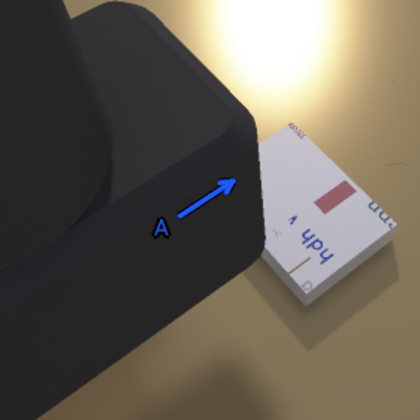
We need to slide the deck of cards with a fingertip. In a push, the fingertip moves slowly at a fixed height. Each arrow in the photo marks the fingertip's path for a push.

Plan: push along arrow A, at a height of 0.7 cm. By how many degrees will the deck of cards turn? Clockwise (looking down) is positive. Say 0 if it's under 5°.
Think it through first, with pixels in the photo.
The push goes from (179, 216) to (232, 181).
In the photo, it goes mostly right.
The center of mass is at (298, 209).
The push's line passes above the center of mass.
Pushing right, above the center of mass, turns it clockwise.
Answer: 21
